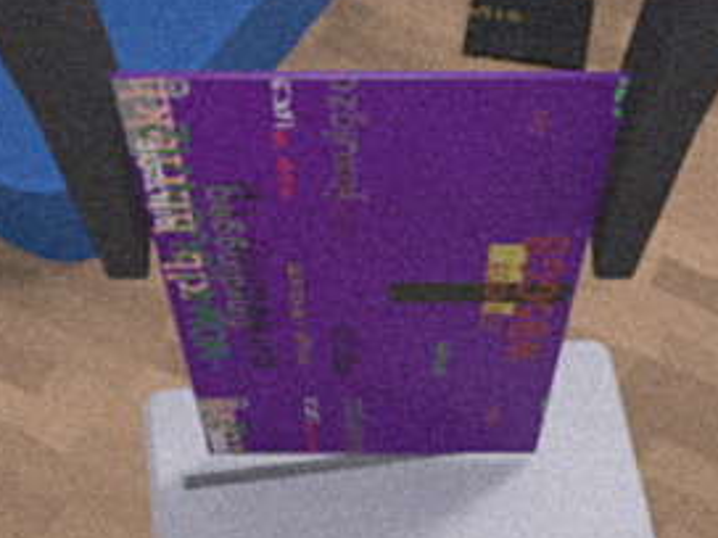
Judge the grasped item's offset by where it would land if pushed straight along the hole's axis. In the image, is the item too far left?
No
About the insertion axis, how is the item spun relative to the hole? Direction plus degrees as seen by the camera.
CW 8°
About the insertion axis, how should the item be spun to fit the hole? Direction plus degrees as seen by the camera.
CCW 8°
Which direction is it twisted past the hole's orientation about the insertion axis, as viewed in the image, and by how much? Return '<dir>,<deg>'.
clockwise,8
